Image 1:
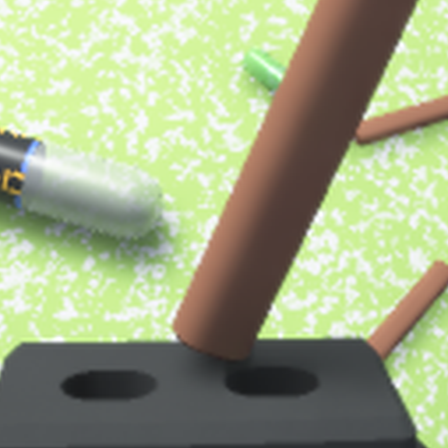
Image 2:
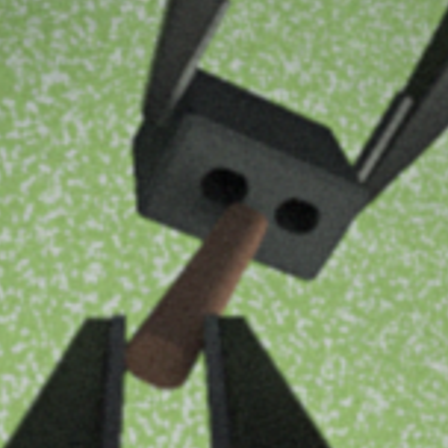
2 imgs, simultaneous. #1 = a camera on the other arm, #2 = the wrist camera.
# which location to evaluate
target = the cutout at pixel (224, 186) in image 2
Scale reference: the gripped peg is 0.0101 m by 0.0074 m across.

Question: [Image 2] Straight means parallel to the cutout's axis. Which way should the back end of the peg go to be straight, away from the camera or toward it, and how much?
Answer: Away from the camera, 20 degrees.
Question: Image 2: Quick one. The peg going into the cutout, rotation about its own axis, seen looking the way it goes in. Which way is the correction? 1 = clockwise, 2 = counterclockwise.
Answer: 1
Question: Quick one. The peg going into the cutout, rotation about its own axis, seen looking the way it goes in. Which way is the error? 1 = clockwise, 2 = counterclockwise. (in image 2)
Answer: 2
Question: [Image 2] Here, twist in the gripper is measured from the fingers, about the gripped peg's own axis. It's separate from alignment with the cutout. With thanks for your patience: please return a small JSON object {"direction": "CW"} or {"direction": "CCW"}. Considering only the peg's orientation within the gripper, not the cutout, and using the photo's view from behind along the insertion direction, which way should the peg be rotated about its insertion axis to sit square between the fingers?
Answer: {"direction": "CCW"}
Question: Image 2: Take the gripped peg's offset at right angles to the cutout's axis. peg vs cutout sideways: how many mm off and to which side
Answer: 2.3 mm, right
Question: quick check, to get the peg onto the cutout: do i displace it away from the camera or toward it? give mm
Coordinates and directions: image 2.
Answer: toward the camera, 8.3 mm
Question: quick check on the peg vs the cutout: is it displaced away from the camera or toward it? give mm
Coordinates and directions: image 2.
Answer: away from the camera, 8.3 mm
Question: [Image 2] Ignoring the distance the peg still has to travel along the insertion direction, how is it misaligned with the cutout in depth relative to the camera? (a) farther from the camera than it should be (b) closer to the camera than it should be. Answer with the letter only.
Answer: a
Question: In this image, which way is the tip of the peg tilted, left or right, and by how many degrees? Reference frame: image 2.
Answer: Right, 12 degrees
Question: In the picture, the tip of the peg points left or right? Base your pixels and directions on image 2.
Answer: right
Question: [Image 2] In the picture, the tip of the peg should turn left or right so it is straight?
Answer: left
